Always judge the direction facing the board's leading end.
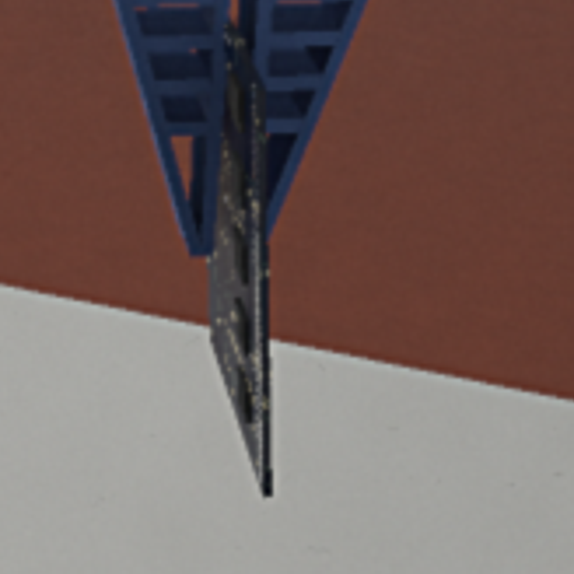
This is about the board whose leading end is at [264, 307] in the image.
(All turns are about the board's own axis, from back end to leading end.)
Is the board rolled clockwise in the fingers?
no
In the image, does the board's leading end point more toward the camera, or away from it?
toward
